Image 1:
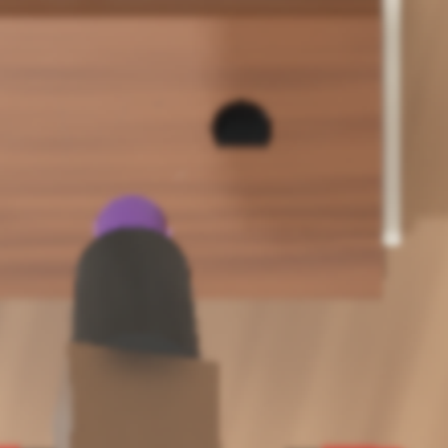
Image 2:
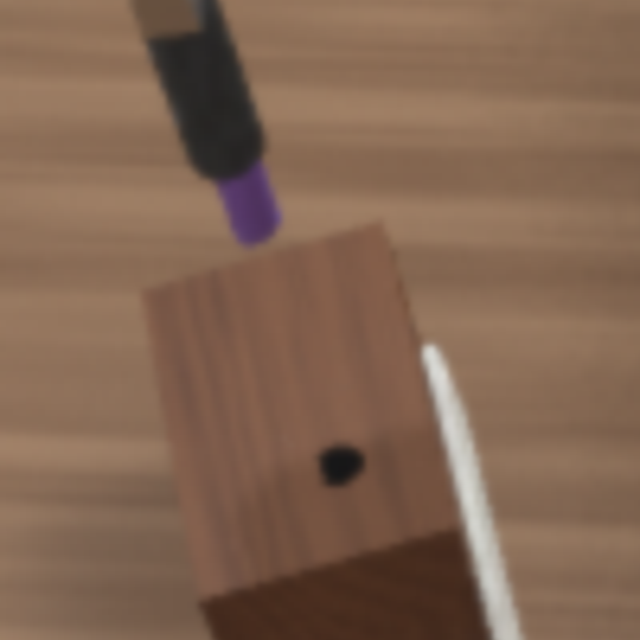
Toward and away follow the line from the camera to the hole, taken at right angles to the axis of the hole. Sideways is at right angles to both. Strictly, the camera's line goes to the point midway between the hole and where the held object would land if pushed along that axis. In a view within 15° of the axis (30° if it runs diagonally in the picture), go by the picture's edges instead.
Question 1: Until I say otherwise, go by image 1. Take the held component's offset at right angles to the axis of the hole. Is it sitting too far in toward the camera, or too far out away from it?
Too far out away from it
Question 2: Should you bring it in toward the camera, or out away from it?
In toward the camera
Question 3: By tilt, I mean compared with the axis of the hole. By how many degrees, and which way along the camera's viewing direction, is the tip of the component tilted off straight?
4° away from the camera
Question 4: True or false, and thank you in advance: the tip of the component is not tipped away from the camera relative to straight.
False
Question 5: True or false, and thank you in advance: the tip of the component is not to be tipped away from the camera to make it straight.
True
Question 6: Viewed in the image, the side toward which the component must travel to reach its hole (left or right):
Right
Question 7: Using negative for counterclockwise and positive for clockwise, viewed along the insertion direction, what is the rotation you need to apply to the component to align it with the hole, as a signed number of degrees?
-12°
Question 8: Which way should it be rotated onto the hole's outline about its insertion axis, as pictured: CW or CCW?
CCW
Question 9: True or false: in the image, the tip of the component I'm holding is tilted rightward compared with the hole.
False
